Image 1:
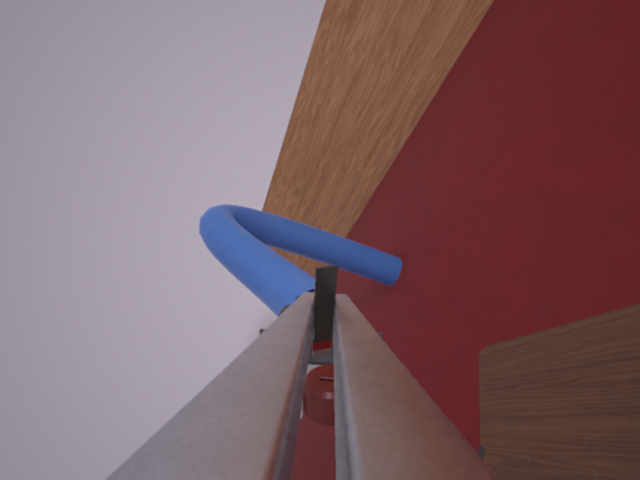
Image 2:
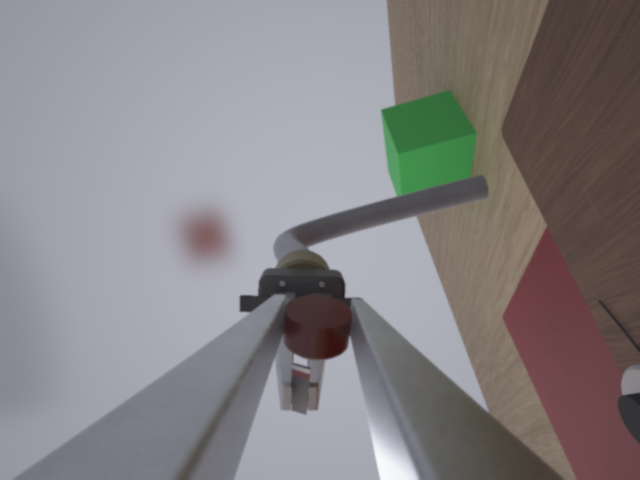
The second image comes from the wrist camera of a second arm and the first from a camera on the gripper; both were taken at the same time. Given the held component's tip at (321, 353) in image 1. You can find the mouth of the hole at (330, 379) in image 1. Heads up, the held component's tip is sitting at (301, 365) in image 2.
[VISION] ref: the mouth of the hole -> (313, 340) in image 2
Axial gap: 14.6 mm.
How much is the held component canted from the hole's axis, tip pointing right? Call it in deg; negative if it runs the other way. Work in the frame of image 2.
-1
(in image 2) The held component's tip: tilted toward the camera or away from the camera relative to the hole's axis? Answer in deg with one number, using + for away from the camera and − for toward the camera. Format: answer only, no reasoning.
-27
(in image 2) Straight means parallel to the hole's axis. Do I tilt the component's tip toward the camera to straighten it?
No.
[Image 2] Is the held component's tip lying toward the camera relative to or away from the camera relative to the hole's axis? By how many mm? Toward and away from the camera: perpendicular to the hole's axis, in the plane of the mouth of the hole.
Away, 1 mm
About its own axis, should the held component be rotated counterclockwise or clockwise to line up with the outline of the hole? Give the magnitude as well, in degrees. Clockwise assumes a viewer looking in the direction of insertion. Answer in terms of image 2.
Clockwise, 22 deg
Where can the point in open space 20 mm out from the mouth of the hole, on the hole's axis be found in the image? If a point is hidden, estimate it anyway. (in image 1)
(331, 341)
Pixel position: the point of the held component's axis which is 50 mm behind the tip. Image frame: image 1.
(326, 277)
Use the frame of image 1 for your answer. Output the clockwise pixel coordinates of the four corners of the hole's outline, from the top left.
(320, 377), (340, 379), (340, 381), (319, 380)
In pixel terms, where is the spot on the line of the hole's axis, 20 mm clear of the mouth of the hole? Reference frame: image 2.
(310, 378)
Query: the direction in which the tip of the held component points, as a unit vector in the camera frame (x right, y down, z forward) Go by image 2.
[0.07, -0.72, -0.69]
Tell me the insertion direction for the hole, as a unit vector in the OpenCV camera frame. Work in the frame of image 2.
[0.09, -0.95, -0.29]
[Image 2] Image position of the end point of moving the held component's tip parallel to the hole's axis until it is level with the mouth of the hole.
(303, 337)
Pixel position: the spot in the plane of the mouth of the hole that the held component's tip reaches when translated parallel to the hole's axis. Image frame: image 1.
(321, 381)
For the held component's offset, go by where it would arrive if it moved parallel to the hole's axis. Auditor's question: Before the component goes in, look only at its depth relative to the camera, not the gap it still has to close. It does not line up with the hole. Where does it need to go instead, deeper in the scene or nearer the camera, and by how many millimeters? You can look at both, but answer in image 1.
Deeper in the scene, 2 mm
